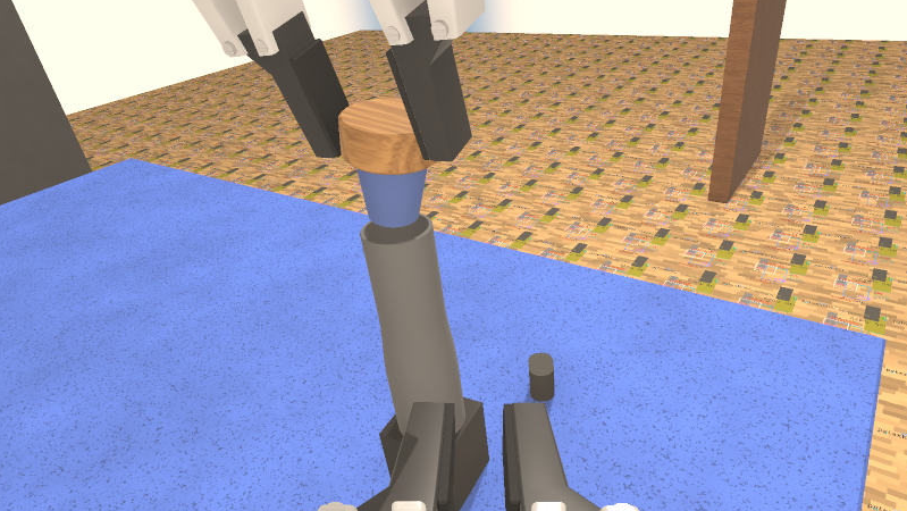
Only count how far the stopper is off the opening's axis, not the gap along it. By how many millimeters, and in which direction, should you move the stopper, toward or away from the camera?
3 mm away from the camera
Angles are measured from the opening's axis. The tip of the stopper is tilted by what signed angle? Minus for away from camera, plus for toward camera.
-6°
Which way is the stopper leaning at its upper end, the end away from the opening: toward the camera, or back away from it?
Toward the camera
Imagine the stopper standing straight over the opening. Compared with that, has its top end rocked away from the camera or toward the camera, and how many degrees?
Toward the camera, 6 degrees.
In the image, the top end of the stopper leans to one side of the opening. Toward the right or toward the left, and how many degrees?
Toward the right, 8°
